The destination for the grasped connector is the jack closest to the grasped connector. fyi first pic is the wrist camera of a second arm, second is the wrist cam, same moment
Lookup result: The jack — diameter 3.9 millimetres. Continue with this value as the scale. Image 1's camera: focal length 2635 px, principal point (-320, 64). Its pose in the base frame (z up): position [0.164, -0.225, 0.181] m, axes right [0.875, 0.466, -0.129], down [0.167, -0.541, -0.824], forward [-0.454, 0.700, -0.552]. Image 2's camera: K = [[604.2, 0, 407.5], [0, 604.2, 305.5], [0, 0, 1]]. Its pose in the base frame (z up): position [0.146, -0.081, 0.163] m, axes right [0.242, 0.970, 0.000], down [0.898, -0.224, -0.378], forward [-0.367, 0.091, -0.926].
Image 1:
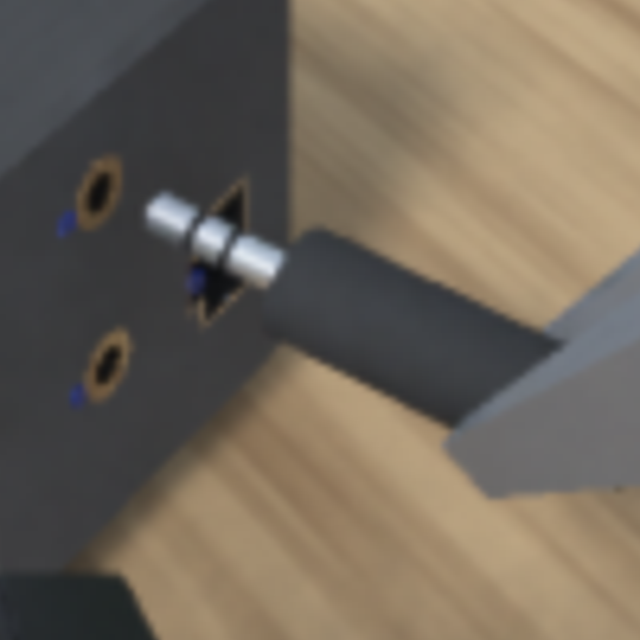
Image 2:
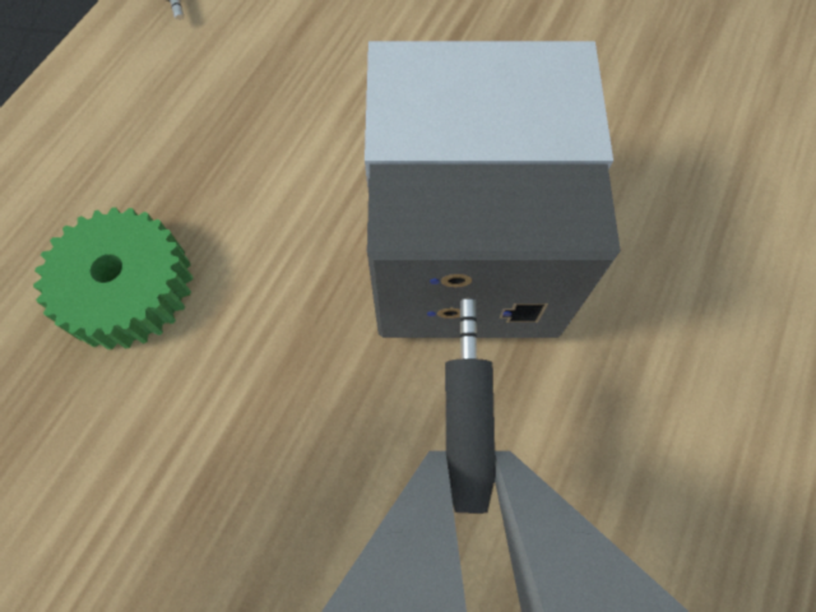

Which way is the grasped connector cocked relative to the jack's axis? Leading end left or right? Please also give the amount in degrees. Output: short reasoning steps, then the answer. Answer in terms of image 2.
Leading end at (468, 299)
30 mm back along its center line: (470, 440)
If it were straight, that would be at (473, 438)
The difference has a component of 3.5 px left
At about 4.99 px/mm, that's 3.5 / 4.99 = 0.7 mm
Its tail end leans asin(0.7 / 30) = 1° that way, so its leading end points right
=> Right, 1°

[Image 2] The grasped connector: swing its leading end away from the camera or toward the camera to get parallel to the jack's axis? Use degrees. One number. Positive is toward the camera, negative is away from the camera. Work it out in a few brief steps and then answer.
If it were straight, the grasped connector would be seen about 67° from end-on
It's seen about 73° from end-on
Its tail end leans 73 - 67 = 6° away from the camera, so its leading end points toward the camera
=> -6

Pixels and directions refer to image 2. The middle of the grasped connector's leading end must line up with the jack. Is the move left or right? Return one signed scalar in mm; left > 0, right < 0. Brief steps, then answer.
Leading end at (468, 299), jack at (456, 280)
Gap along the axis ≈ 3.6 mm
Pushed straight in, it lands at (467, 284)
Its miss has a component of 10.8 px right
Scale that way ≈ 4.6 px/mm
Offset = 10.8 / 4.6 = 2.3 mm
=> 2.3

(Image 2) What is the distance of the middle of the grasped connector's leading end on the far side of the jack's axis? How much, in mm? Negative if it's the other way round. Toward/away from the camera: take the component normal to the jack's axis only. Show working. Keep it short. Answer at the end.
Image 2: leading end at (468, 299), jack at (456, 280)
Image 1: leading end at (152, 209), jack at (99, 192)
Let g be the gap along the axis, d the offset away from image 2's camera, and s the offset to the right in image 2
s ≈ 2.3 mm
In image 2 it looks 4.2 mm out along the axis: 0.91 g + 0.41 d = 4.2
In image 1 it looks -0.3 mm across the axis (down is positive): 0.66 d - 0.75 s = -0.3
Solving: g = 3.6 mm, d = 2.2 mm
=> 2.2

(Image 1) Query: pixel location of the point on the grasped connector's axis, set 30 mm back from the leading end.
(471, 368)

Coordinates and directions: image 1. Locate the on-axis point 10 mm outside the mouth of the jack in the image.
(200, 231)

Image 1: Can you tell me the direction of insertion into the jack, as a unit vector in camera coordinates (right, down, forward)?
[-0.74, -0.29, 0.61]

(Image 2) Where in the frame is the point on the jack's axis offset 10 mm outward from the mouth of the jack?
(457, 323)

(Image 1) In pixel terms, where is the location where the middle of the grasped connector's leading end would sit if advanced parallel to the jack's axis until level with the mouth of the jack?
(117, 196)

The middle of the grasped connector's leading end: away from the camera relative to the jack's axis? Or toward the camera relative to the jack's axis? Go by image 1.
Away
